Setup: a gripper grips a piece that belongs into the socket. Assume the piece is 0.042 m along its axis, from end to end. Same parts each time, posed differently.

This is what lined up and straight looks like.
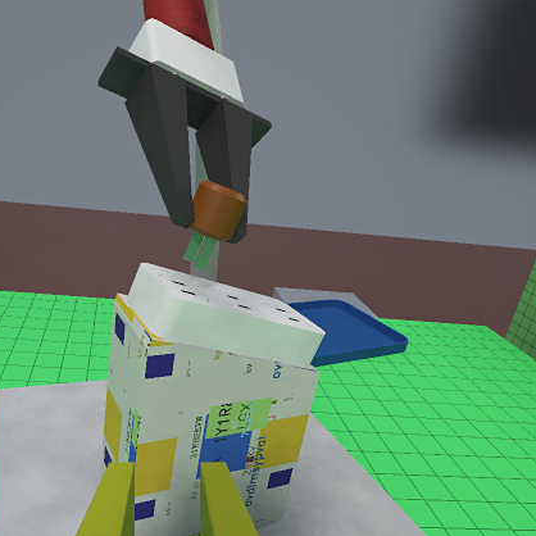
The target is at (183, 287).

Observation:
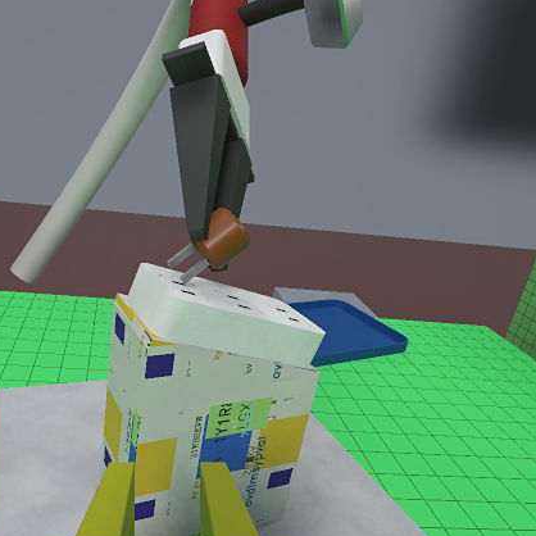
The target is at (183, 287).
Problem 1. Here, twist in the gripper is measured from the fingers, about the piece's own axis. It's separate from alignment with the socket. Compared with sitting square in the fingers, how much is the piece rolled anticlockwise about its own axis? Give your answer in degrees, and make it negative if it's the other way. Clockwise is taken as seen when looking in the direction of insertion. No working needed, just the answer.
+4

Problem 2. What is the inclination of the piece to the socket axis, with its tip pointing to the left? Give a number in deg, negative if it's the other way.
+29

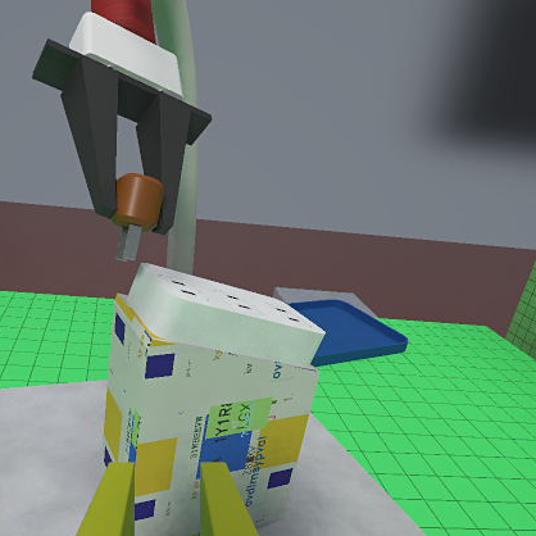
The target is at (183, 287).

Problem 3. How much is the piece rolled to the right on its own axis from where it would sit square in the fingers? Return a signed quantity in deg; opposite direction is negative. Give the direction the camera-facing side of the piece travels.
-8

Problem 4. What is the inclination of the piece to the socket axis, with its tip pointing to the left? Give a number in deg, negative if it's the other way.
-10

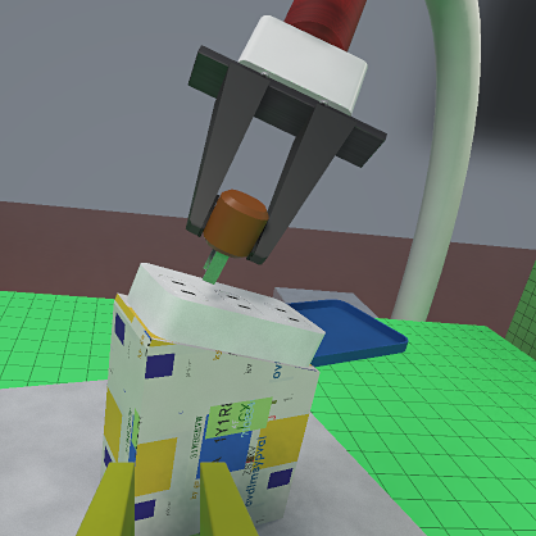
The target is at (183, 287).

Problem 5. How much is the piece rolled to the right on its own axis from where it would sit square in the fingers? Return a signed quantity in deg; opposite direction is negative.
+6

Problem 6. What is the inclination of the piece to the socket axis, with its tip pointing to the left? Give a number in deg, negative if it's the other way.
+4

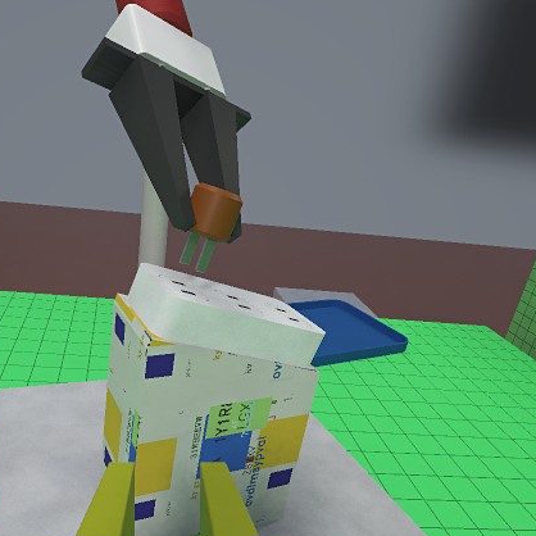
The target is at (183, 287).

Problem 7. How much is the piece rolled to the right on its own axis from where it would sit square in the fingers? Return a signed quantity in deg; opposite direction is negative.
+4

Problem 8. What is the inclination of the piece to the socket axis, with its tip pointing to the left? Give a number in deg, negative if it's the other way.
-2

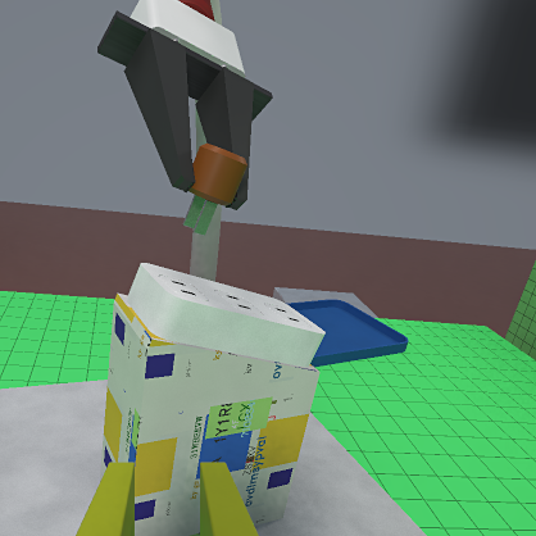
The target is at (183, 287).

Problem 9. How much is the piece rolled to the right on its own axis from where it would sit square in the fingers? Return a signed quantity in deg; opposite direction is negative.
0

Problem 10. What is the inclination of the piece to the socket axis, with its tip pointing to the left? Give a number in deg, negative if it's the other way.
0

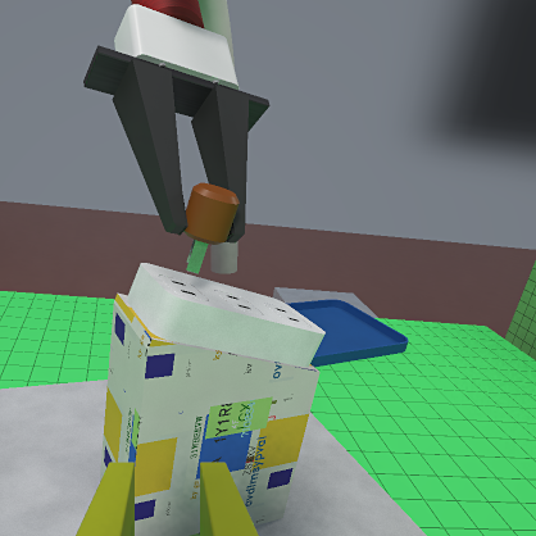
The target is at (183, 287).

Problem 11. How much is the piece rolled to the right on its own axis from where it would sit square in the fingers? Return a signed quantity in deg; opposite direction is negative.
-25

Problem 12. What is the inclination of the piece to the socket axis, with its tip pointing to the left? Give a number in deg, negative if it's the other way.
-4

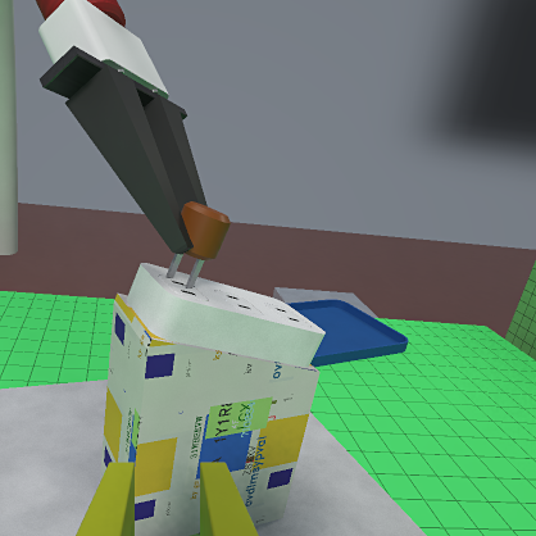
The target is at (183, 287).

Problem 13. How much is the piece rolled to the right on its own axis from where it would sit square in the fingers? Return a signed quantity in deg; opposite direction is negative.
0

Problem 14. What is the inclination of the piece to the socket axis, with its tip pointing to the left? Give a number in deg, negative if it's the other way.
0
